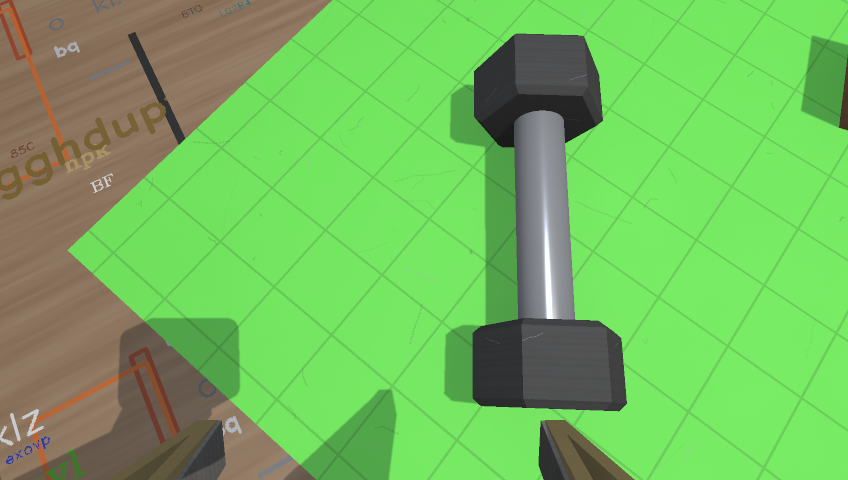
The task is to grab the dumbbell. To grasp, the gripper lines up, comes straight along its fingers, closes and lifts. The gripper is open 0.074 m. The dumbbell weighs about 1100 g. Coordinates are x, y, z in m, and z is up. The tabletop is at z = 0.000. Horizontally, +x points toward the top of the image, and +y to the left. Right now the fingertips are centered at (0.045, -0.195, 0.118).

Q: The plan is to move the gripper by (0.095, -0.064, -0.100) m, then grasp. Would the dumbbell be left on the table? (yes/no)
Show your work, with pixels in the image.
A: Open fingertips: (459, 216) and (613, 216)
Their height above the table: 0.019 m
Way in: clear.
The fingers overlap it by 0.027 m from their tips.
Width at the pads: 0.024 m
Once gripped, the pads press on it head-on.
Weight: about 1100 g
Center of mass: (542, 219)
The pads can hold that.
Answer: no

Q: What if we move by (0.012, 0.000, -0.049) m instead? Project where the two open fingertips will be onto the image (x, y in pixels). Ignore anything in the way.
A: (283, 392) and (505, 392)

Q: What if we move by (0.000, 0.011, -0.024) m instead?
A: (217, 436) and (482, 436)

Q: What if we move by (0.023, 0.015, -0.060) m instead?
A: (253, 361) and (457, 361)

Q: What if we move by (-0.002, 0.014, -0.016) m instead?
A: (194, 445) and (474, 445)

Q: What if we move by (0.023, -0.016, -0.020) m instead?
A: (316, 353) and (574, 353)

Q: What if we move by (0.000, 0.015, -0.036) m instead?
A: (219, 434) and (463, 434)
